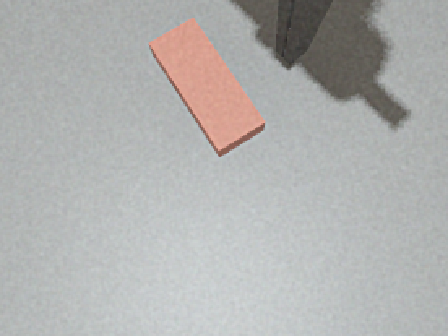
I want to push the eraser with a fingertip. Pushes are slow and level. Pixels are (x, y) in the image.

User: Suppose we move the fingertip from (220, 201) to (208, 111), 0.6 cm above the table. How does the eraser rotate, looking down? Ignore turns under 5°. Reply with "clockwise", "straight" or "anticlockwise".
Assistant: straight
